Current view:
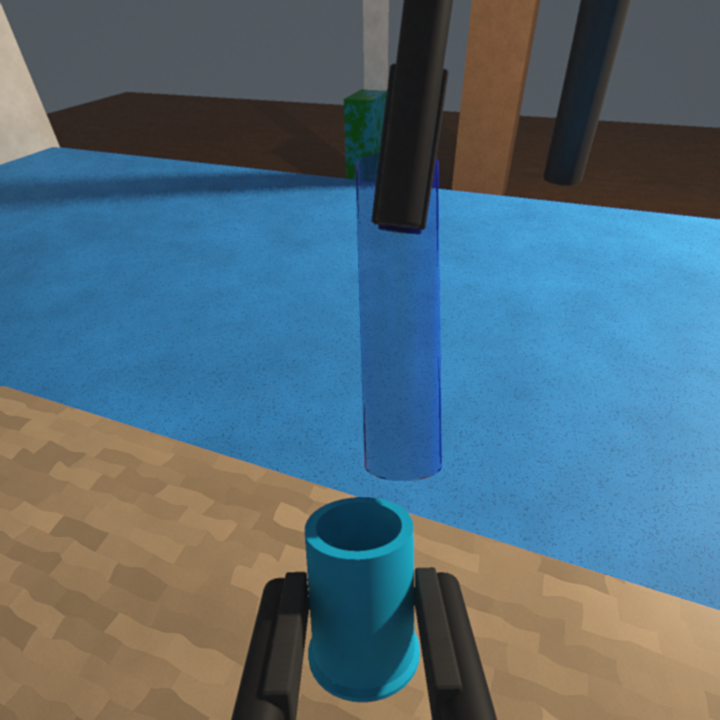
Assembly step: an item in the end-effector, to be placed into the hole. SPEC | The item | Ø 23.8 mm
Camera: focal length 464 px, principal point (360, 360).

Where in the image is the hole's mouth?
(358, 524)

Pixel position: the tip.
(402, 468)

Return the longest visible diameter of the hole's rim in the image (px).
86

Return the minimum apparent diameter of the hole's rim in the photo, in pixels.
49

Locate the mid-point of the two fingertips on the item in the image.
(398, 229)

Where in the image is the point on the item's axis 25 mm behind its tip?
(401, 388)

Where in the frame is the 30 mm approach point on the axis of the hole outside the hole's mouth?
(355, 429)

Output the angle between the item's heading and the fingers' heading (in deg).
11.6

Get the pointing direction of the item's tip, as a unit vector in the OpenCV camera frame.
[0.03, 0.99, 0.10]

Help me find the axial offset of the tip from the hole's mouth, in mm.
13

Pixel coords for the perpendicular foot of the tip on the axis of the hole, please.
(357, 484)

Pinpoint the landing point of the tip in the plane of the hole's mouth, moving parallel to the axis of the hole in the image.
(403, 506)

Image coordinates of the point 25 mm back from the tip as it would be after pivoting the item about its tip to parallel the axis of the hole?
(401, 390)

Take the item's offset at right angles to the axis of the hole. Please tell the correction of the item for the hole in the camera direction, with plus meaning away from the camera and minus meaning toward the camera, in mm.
-9 mm

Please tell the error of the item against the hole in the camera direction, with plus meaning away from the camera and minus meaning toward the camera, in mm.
+9 mm

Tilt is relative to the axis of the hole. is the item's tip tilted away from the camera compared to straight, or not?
no

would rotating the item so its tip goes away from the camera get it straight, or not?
yes
